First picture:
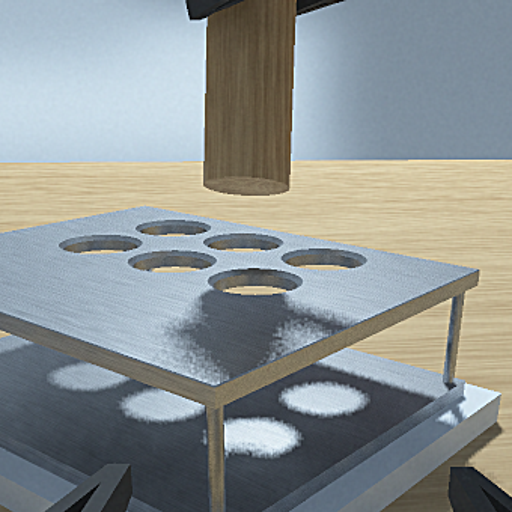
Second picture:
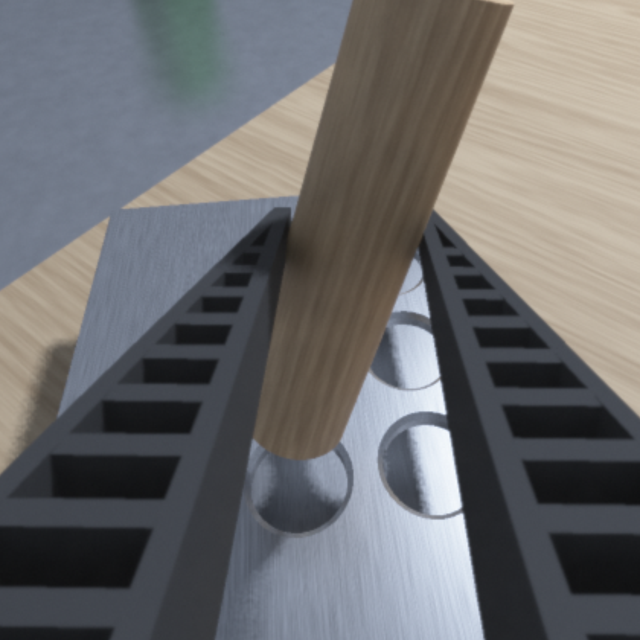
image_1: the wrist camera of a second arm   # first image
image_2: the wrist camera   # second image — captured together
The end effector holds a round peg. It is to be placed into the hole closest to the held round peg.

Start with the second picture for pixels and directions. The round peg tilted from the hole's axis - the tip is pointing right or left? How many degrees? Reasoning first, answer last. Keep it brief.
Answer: Tip at (294, 413)
50 mm back along its center line: (338, 282)
If it were straight, that would be at (281, 311)
The difference has a component of 61.9 px right
At about 3.98 px/mm, that's 61.9 / 3.98 = 15.6 mm
Its tail end leans asin(15.6 / 50) = 18° that way, so its tip points left
=> 18° left
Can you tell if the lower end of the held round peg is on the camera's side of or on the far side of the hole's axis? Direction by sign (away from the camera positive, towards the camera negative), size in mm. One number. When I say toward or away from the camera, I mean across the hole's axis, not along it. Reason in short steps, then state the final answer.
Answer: The second picture: tip at (294, 413), hole at (298, 477)
The first picture: tip at (246, 186), hole at (255, 280)
Let g be the gap along the axis, d the offset away from the second picture's camera, and s the offset to the right in the second picture
s ≈ 1.1 mm
In the second picture it looks 17.4 mm out along the axis: 0.39 g + 0.92 d - 0.01 s = 17.4
In the first picture it looks 33.6 mm out along the axis: 0.96 g + 0.16 d + 0.22 s = 33.6
Solving: g = 34.0 mm, d = 4.5 mm
=> 4.5
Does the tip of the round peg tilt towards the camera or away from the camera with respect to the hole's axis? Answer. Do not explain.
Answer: Towards
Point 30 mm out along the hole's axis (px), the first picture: (255, 199)
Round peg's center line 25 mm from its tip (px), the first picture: (248, 115)
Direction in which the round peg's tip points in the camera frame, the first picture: [-0.04, 0.99, 0.12]
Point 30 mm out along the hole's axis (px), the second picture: (293, 435)
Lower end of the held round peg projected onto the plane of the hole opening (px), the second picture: (300, 463)
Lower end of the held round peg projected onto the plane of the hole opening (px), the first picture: (247, 278)
